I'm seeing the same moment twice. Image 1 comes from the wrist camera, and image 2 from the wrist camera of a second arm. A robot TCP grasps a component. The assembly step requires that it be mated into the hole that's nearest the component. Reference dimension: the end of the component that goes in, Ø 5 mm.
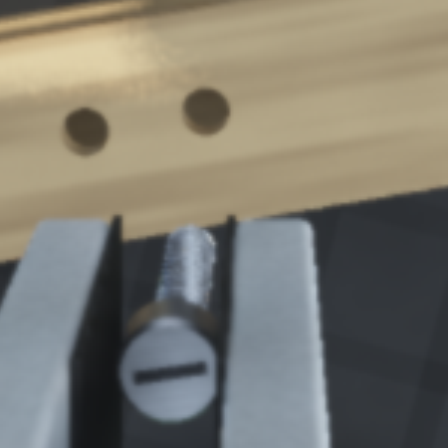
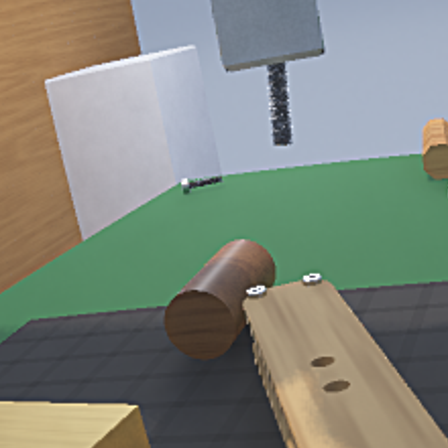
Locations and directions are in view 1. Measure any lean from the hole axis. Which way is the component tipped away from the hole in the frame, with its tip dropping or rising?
rising
